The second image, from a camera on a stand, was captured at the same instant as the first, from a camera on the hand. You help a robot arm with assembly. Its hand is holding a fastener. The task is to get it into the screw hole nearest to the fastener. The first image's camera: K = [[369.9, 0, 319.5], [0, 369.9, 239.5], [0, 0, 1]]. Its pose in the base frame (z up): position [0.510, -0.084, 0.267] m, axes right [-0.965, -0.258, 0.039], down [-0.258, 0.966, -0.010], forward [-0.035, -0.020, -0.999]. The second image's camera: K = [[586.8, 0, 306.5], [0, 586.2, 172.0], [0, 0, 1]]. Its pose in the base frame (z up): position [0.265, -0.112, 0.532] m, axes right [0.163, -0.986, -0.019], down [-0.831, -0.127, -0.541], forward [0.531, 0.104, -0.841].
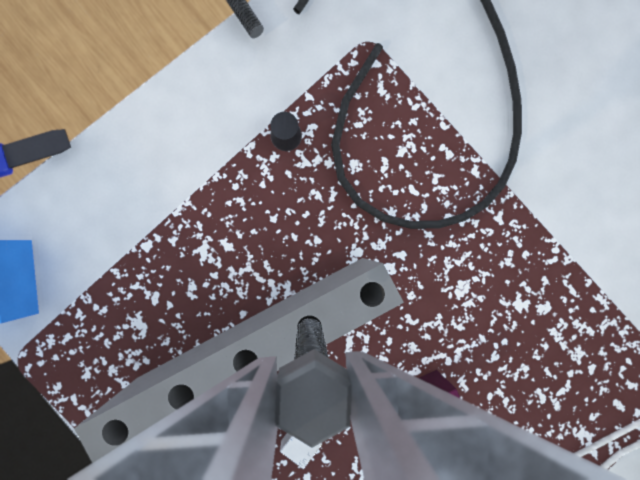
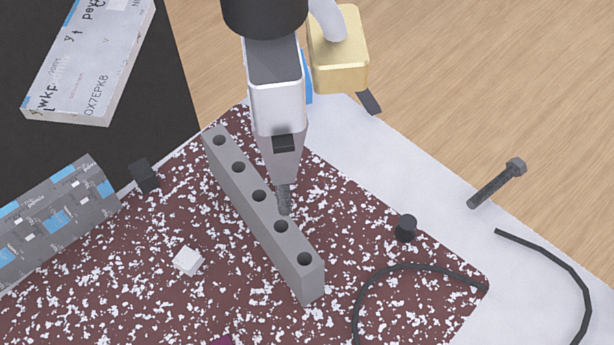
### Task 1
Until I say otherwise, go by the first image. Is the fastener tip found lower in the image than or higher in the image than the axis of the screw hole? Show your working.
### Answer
Tip at (309, 330), screw hole at (309, 328)
Gap along the axis ≈ 26.8 mm
Pushed straight in, it lands at (309, 318)
Its miss has a component of 9.3 px toward the top of the picture
Scale that way ≈ 1.9 px/mm
Offset = 9.3 / 1.9 = 4.9 mm
Final answer: Higher

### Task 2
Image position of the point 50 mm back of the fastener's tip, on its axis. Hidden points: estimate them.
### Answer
(311, 367)

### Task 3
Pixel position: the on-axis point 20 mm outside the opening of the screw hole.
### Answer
(309, 337)

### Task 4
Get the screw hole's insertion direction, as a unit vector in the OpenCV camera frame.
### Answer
[-0.04, 0.01, 1.00]

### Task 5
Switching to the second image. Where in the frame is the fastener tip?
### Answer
(285, 210)

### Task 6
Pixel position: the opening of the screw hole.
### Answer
(281, 226)

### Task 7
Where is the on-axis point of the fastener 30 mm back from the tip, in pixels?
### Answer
(283, 192)

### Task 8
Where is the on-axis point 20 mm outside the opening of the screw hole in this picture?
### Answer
(279, 215)

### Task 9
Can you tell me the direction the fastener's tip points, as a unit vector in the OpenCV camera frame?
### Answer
[0.02, 0.54, 0.84]

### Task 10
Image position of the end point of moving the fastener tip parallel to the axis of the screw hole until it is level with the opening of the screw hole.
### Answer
(286, 225)
